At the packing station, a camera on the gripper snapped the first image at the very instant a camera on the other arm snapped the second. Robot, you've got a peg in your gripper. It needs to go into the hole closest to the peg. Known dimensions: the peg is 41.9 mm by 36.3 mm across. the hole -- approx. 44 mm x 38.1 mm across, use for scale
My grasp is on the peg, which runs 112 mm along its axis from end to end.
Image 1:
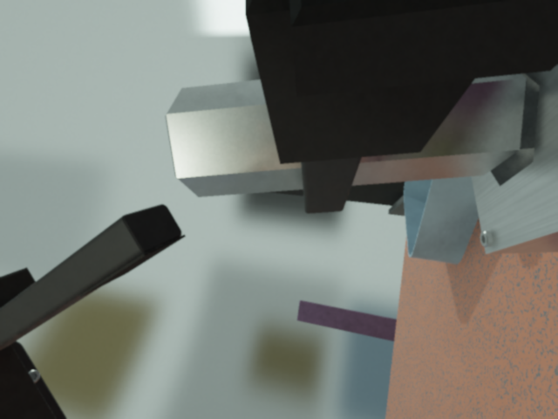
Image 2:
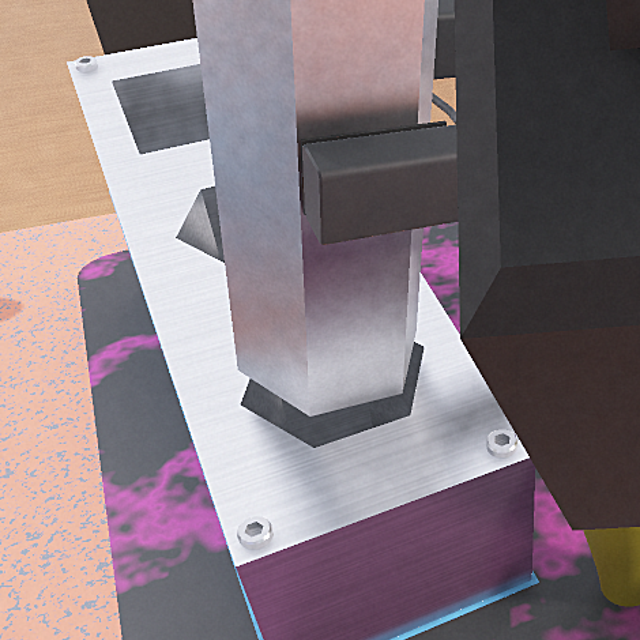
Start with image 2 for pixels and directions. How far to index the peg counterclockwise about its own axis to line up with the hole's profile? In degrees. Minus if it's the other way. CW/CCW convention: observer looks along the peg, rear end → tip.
0.0
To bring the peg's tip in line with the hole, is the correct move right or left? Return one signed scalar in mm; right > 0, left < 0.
0.1
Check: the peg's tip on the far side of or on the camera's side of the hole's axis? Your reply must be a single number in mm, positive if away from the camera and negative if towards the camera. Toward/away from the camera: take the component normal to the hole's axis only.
3.6
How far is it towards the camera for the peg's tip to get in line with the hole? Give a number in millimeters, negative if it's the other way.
3.6
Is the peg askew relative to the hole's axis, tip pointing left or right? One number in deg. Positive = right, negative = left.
-6.7
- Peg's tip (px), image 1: (490, 117)
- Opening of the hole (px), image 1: (503, 125)
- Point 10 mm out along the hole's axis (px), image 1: (472, 128)
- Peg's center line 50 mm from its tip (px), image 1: (349, 130)
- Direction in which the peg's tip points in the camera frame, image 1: [0.99, -0.07, -0.09]
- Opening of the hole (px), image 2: (335, 374)
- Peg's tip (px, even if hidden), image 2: (330, 352)
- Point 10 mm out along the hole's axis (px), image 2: (329, 343)
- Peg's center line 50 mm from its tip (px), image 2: (326, 166)
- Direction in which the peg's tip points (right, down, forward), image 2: [-0.15, 0.68, 0.72]
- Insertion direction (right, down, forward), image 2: [-0.04, 0.68, 0.74]
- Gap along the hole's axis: 3.8 mm
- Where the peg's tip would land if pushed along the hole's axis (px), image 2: (333, 364)
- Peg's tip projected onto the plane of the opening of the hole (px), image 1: (502, 116)
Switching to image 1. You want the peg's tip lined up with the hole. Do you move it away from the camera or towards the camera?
Towards
